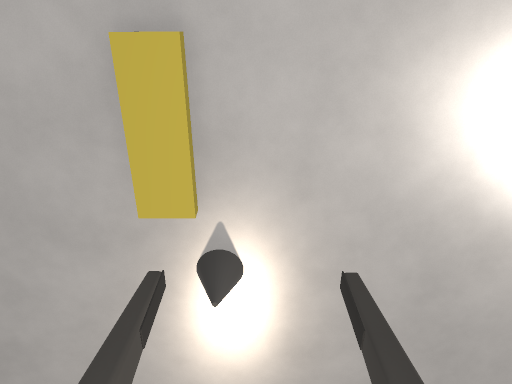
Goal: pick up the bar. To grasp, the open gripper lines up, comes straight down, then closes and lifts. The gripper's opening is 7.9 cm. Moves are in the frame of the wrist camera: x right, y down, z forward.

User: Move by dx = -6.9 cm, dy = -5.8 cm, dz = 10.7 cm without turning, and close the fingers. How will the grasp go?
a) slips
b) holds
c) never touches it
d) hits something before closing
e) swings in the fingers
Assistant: b

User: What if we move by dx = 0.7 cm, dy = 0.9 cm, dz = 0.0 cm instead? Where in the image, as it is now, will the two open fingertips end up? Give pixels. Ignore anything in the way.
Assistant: [179, 297] and [355, 298]

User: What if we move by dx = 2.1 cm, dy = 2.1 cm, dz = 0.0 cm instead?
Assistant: [212, 324] and [388, 326]

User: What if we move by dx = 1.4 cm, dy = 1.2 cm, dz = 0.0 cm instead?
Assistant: [195, 305] and [371, 307]

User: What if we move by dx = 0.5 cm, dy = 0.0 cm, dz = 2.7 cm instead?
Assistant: [187, 265] and [337, 266]
